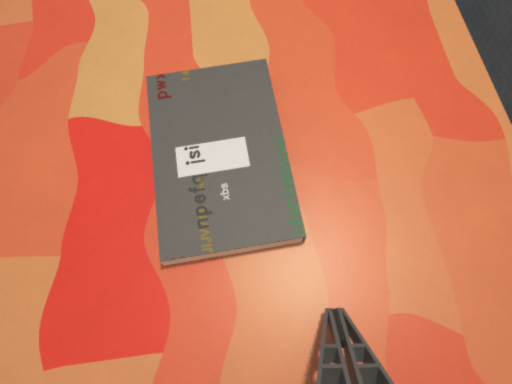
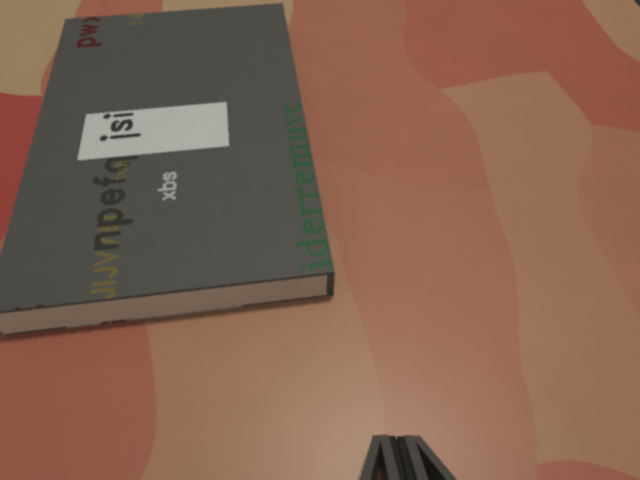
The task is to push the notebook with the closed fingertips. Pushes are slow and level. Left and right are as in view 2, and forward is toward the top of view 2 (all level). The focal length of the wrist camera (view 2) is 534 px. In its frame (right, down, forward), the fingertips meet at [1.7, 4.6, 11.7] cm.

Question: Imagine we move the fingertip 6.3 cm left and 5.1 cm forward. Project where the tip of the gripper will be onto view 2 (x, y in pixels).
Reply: [152, 258]

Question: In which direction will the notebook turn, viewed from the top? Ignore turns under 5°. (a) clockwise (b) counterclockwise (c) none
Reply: a

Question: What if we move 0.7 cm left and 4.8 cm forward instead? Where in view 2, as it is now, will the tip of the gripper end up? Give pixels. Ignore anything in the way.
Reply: [353, 268]
